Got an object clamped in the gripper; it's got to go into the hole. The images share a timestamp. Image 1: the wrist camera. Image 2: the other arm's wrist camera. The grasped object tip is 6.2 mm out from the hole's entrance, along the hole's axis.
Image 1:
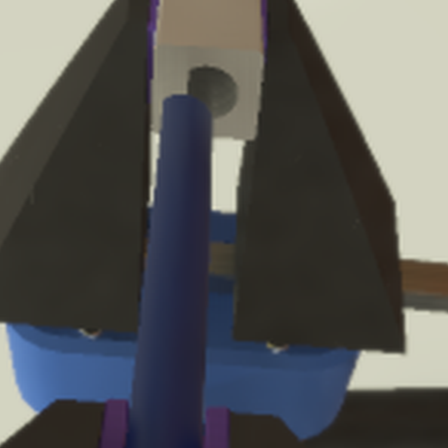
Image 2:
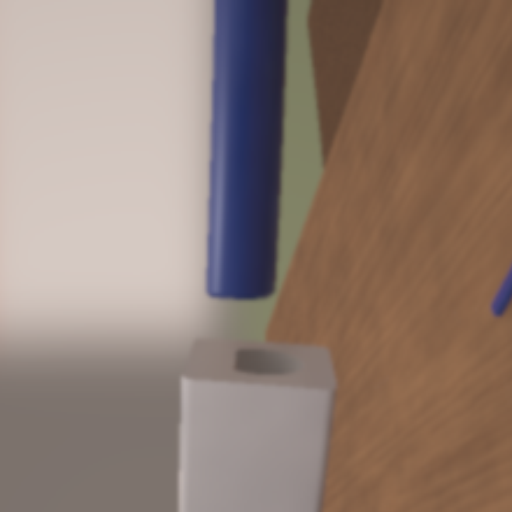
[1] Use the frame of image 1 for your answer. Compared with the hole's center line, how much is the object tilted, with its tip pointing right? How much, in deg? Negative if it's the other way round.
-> 0
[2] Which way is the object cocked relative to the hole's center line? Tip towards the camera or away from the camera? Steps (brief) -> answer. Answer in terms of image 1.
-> If it were straight, the object would be seen about 33° from end-on
It's seen about 29° from end-on
Its tail end leans 33 - 29 = 4° towards the camera, so its tip points away from the camera
So: away
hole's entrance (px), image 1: [206, 93]
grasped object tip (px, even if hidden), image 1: [181, 120]
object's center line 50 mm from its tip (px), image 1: [156, 426]
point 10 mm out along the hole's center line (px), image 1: [204, 138]
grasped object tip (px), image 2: [232, 293]
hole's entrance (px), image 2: [260, 361]
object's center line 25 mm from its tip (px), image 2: [242, 14]
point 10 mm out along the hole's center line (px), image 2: [267, 253]
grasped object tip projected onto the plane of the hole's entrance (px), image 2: [229, 359]
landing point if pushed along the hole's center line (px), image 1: [182, 93]
